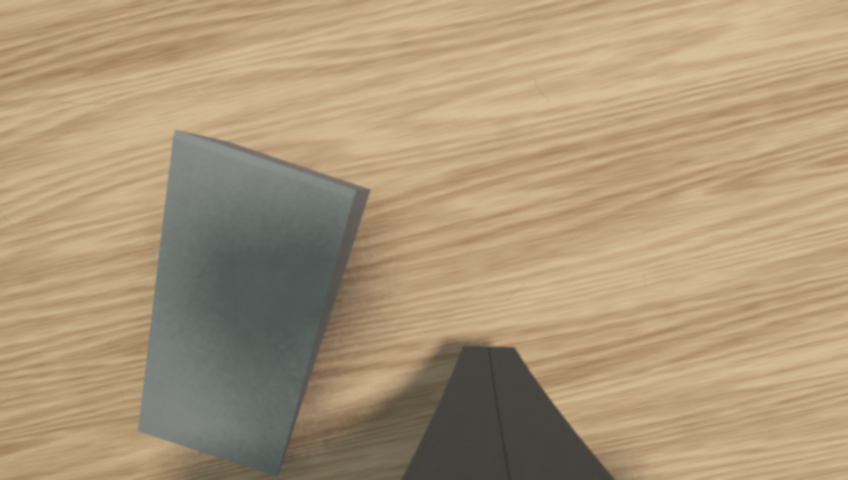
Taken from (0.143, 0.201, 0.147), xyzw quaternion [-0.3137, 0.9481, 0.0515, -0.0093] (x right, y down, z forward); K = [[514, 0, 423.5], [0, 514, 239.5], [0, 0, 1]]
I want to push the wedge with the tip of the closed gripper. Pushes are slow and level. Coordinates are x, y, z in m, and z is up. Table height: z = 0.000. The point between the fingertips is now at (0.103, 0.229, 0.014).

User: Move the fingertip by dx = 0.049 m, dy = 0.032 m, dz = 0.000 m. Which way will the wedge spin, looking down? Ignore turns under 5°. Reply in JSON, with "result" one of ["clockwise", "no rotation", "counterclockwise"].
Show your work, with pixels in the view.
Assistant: The push goes from (486, 361) to (268, 348).
In the view, it goes mostly left.
The center of mass is at (254, 278). Projected to the push's height, it's at (249, 281).
The push's line passes below the center of mass.
Pushing left, below the center of mass, turns it clockwise.
Answer: {"result": "clockwise"}

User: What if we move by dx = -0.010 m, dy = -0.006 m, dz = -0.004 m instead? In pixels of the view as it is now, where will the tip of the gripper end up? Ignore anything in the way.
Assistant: (528, 361)

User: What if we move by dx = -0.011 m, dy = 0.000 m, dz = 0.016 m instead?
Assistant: (531, 412)

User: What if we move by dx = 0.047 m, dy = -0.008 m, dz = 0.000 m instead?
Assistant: (361, 232)
